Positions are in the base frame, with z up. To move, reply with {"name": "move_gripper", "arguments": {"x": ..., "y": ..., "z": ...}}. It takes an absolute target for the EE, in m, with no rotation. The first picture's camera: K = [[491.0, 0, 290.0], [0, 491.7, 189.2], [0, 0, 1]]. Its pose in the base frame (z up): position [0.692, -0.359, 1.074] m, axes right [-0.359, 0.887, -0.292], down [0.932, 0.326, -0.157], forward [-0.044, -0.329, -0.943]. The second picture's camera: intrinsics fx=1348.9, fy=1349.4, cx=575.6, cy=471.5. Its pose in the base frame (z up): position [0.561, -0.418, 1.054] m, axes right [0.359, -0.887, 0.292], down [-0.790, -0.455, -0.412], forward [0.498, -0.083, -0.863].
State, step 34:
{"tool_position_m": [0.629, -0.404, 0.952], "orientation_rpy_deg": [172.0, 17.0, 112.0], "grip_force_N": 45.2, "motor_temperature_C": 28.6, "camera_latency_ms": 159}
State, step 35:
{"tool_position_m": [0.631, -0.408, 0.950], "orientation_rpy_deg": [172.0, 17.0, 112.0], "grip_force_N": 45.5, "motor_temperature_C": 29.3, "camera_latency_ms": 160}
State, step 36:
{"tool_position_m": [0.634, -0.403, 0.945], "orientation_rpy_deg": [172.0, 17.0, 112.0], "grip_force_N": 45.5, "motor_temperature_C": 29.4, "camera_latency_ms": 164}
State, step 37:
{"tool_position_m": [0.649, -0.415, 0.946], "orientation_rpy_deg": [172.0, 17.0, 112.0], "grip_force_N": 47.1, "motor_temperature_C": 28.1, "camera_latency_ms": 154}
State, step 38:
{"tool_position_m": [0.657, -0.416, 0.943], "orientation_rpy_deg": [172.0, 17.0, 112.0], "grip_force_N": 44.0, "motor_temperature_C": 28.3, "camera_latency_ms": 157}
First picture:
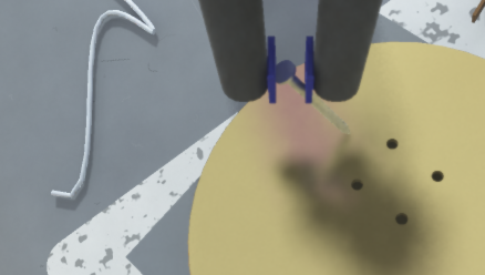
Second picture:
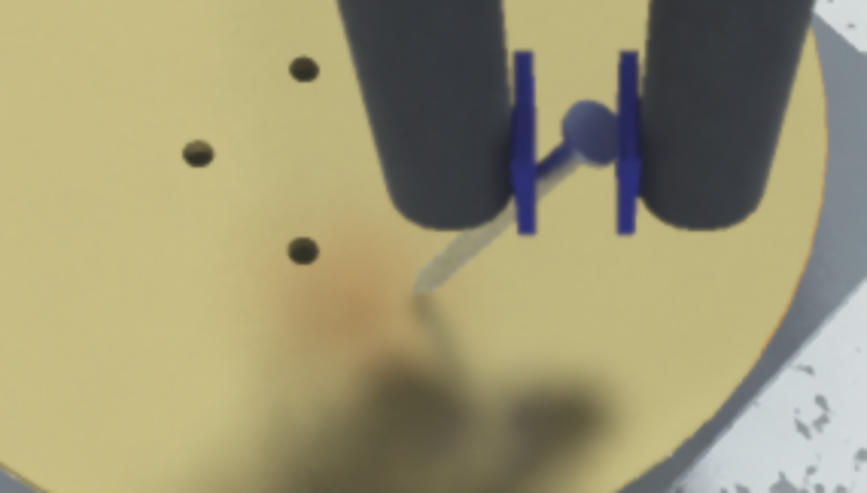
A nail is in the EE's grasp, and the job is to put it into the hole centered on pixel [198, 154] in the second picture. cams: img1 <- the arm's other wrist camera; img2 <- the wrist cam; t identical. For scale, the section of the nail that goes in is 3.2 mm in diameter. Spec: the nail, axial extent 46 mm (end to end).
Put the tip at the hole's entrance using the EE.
{"name": "move_gripper", "arguments": {"x": 0.662, "y": -0.383, "z": 0.942}}
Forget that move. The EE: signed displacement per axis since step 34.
[0.028, -0.012, -0.009]
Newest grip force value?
44.0 N
